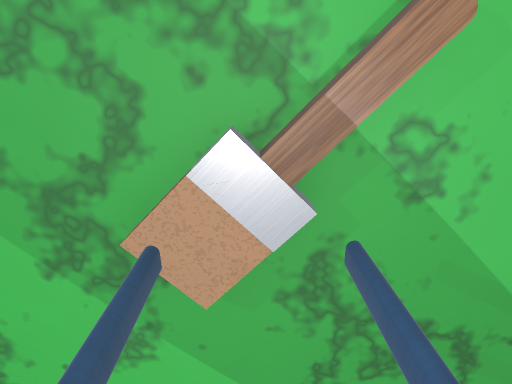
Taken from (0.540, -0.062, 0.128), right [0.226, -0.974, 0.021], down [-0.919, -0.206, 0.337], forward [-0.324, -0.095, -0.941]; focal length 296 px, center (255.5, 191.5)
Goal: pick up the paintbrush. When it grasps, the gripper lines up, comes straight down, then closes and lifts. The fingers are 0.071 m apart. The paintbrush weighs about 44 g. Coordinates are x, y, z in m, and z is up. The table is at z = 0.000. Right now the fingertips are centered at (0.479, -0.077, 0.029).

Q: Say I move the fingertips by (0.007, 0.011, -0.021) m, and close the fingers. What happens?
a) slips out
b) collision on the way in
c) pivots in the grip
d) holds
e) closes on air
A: b

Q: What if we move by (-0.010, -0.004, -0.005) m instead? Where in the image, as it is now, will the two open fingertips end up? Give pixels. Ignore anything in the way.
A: (171, 275) and (343, 270)
